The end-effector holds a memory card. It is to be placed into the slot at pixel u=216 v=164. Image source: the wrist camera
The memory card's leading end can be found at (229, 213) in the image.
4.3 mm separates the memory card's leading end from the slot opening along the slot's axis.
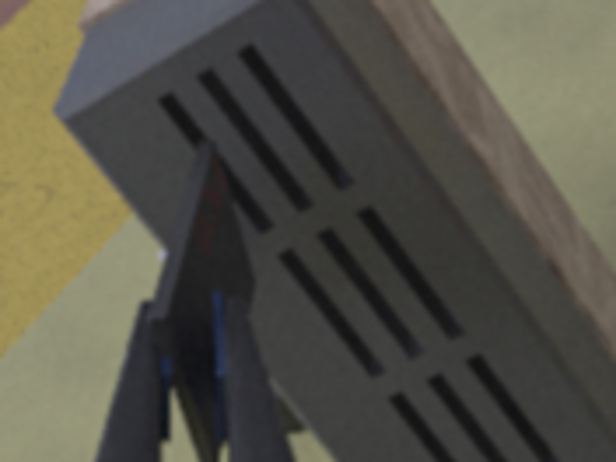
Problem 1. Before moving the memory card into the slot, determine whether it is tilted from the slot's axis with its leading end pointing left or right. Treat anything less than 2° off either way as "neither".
right
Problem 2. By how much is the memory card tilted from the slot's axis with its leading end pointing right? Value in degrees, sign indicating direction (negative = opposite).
+4
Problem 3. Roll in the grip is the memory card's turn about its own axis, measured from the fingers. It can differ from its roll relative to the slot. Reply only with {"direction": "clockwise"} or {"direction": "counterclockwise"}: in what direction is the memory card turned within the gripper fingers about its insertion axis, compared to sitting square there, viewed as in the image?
{"direction": "counterclockwise"}
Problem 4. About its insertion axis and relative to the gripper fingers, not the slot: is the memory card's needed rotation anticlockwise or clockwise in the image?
clockwise
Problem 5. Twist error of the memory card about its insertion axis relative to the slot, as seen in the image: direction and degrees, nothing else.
clockwise 22°
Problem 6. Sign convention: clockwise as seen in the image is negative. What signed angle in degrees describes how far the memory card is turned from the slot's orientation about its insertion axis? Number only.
-22
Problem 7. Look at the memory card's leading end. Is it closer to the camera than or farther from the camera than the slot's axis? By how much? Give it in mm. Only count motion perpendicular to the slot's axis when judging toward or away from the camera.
5 mm farther
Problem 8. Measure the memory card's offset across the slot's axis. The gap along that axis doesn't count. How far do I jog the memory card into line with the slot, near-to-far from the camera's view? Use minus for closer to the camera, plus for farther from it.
-5 mm
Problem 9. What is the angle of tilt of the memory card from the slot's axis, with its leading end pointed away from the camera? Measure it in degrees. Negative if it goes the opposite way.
-8
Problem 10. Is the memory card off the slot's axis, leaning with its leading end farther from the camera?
no
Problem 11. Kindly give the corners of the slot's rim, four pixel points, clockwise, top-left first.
(155, 100), (171, 90), (276, 226), (260, 235)
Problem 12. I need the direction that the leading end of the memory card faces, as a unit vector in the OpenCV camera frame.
[0.18, -0.51, 0.84]
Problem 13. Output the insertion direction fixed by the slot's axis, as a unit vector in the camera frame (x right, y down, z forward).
[0.09, -0.39, 0.92]
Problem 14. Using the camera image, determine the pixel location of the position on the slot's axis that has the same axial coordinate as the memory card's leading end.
(214, 180)
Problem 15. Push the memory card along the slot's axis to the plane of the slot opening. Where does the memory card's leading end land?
(231, 196)
